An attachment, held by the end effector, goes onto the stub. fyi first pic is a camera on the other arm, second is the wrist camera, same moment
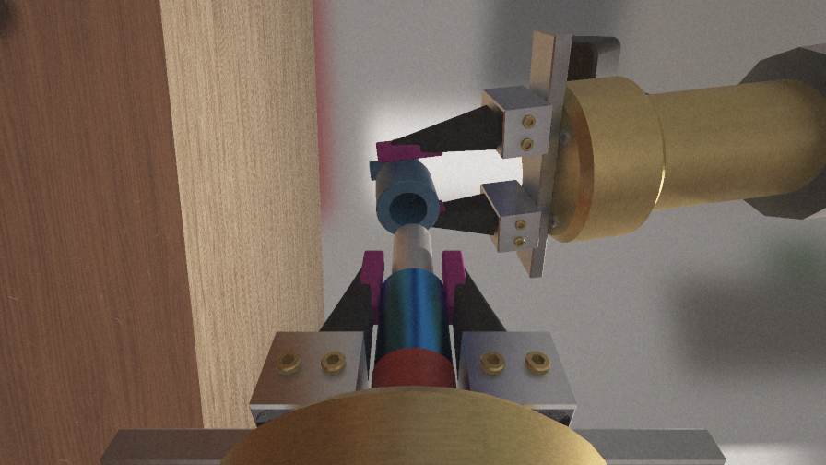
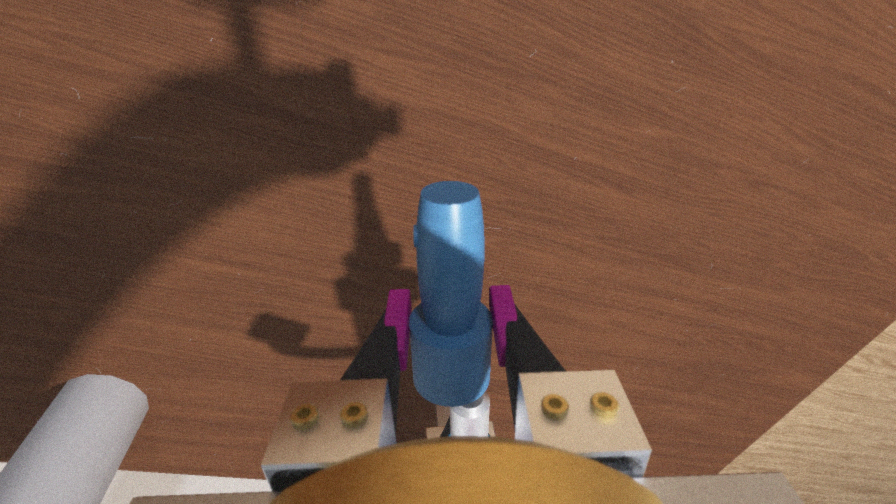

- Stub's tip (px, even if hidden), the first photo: (412, 236)
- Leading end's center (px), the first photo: (408, 210)
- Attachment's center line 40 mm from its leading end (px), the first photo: (400, 166)
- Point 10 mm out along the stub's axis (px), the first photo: (412, 220)
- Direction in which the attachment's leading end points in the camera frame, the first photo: [0.09, 0.52, -0.85]
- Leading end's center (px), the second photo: (451, 376)
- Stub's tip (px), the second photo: (469, 396)
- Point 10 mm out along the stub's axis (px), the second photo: (469, 375)
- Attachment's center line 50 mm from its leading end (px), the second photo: (450, 222)
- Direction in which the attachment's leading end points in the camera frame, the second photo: [0.01, 0.85, 0.53]
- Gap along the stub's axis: 9 mm
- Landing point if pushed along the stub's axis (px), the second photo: (452, 394)
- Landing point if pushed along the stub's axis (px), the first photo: (408, 222)
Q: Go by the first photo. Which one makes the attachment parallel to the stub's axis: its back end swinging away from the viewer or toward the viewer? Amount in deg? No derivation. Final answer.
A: Toward, 1.2 degrees
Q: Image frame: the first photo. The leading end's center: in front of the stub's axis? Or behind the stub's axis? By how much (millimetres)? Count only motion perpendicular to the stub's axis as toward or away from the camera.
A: In front, 5 mm
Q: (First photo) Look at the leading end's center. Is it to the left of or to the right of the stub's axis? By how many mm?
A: Left, 1 mm
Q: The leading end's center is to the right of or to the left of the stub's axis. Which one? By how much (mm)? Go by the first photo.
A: Left, 1 mm
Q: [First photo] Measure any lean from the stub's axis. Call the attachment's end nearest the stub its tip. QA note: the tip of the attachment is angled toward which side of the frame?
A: Right
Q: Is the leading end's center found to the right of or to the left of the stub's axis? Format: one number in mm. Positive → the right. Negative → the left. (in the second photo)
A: -5
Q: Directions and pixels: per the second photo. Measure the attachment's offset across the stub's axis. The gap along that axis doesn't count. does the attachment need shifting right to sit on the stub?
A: yes
